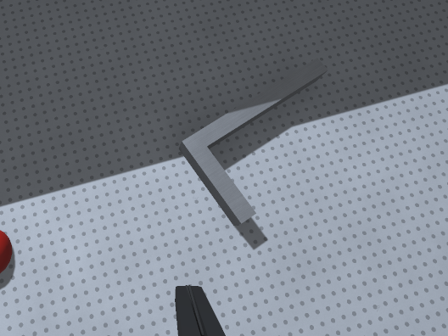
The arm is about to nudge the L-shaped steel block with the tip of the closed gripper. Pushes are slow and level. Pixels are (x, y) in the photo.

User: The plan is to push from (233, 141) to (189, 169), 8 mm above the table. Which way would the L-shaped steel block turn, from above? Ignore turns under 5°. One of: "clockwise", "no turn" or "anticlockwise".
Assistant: no turn
